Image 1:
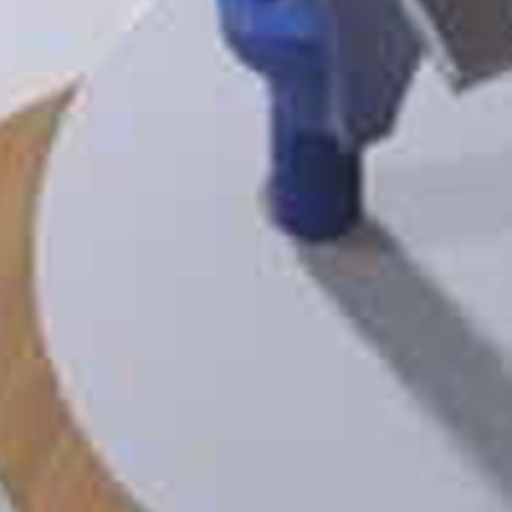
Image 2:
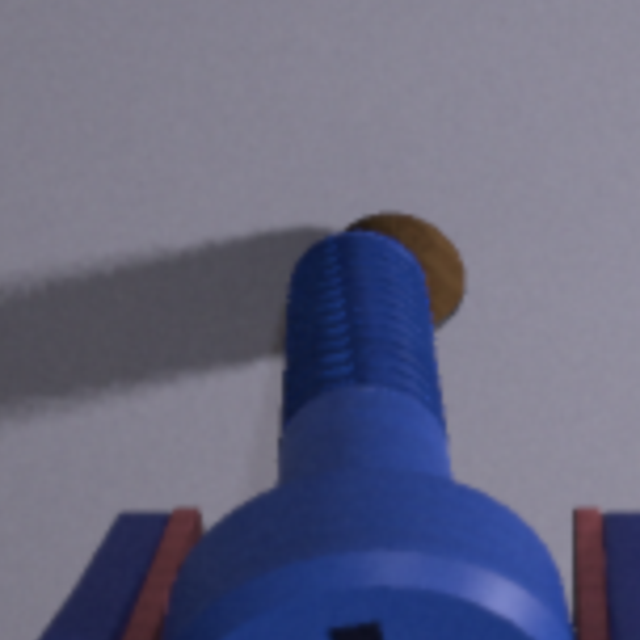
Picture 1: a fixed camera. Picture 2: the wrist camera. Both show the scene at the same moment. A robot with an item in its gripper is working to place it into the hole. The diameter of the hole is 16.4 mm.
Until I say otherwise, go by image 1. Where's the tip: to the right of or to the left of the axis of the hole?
right
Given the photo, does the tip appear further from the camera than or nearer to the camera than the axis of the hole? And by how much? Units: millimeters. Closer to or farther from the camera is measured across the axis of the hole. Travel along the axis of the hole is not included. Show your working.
Image 1: tip at (317, 208), hole at (307, 198)
Image 2: tip at (357, 291), hole at (395, 278)
Let g be the gap along the axis, d the offset away from image 1's camera, and s the offset to the right in image 1
s ≈ 2.0 mm
In image 1 it looks -1.5 mm out along the axis: 0.46 g + 0.89 d = -1.5
In image 2 it looks -3.8 mm across the axis (right is positive): 0.96 d - 0.29 s = -3.8
Solving: g = 3.2 mm, d = -3.4 mm
Answer: nearer, 3.4 mm
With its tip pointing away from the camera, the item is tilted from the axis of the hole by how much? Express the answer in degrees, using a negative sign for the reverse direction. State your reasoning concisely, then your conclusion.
If it were straight, the item would be seen about 27° from end-on
It's seen about 34° from end-on
Its back end leans 34 - 27 = 7° further from the camera, so its tip points nearer to the camera
Answer: -7
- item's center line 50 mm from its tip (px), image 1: (313, 31)
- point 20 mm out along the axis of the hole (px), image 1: (312, 143)
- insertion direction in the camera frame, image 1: [0.03, 0.32, 0.95]
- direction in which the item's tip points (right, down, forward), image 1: [0.09, 0.43, 0.90]
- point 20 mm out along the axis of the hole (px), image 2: (377, 368)
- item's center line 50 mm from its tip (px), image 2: (368, 577)
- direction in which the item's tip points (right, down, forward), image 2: [-0.13, -0.59, 0.80]
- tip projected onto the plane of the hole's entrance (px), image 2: (361, 278)
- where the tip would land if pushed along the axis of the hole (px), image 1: (316, 217)
